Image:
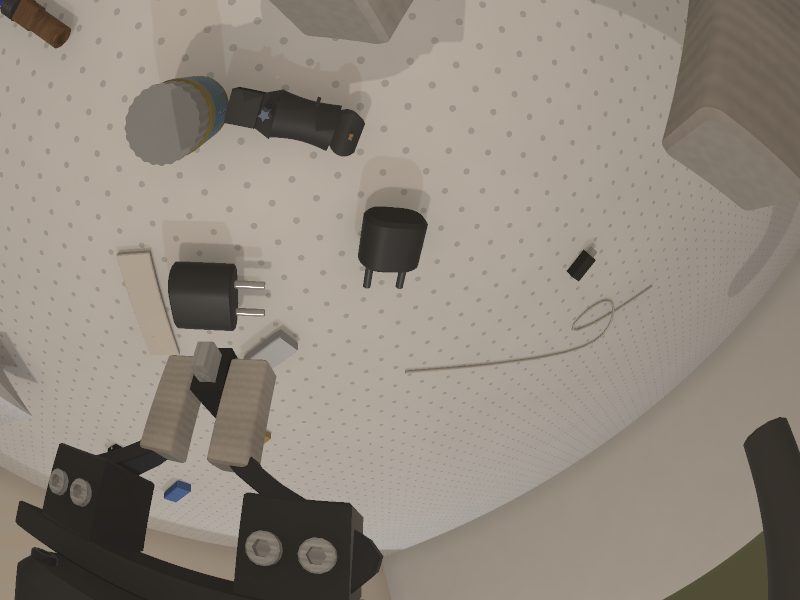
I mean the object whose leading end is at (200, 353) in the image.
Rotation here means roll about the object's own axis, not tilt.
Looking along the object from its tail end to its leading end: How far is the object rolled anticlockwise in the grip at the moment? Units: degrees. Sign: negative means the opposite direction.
-5
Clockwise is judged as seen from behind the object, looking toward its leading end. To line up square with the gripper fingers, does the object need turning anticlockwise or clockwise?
anticlockwise
